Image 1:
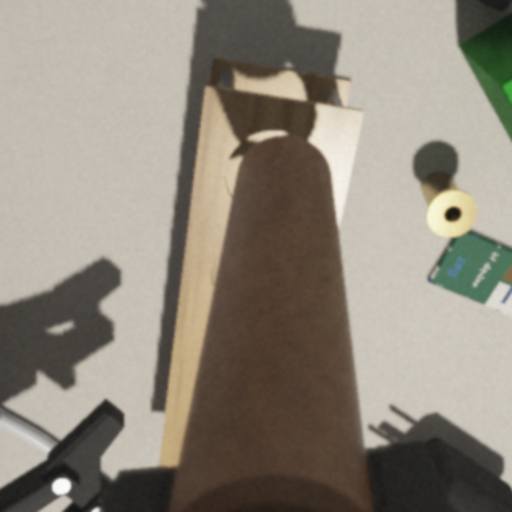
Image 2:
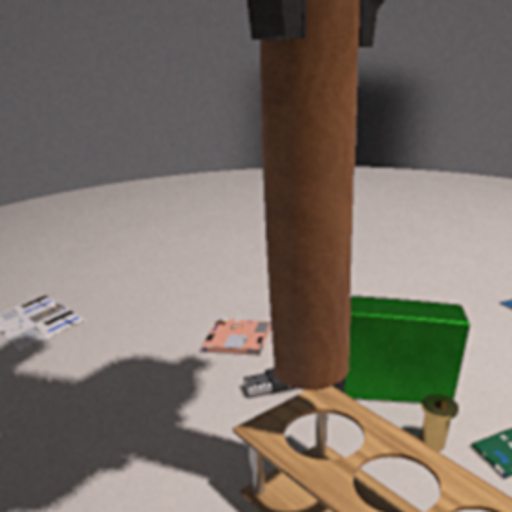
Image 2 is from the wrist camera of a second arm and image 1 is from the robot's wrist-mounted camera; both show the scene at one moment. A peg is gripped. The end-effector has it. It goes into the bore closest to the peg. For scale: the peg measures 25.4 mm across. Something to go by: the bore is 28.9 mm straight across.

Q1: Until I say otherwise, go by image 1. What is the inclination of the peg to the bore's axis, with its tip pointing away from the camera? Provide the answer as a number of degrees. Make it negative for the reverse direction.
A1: 1
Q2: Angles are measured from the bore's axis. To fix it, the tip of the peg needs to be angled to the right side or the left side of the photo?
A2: It needs to be angled to the left side.
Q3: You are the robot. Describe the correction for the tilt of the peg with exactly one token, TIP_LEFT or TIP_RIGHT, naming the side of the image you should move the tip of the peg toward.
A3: TIP_LEFT
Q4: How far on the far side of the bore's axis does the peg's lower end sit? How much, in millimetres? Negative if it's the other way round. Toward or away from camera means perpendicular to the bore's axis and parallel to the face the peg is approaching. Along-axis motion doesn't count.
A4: -8
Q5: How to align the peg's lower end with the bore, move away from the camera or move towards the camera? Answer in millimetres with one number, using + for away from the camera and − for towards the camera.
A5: 8
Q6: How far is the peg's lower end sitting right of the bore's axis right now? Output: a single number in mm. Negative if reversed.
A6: 3
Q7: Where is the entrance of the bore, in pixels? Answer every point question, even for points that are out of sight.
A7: (273, 176)
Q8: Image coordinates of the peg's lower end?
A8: (284, 177)
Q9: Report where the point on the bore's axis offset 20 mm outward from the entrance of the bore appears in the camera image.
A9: (274, 205)
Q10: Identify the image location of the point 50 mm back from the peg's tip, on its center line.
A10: (281, 268)
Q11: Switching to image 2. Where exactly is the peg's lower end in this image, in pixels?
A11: (311, 372)
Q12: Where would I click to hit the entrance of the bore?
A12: (324, 432)
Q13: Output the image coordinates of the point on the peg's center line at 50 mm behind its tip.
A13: (308, 231)
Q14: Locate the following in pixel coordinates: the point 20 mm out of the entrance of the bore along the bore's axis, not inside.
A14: (326, 386)
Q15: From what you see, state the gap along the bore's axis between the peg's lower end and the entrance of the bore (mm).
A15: 21 mm
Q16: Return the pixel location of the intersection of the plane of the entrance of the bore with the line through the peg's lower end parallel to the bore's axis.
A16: (310, 419)
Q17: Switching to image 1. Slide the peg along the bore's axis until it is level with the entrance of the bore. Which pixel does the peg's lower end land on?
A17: (283, 149)
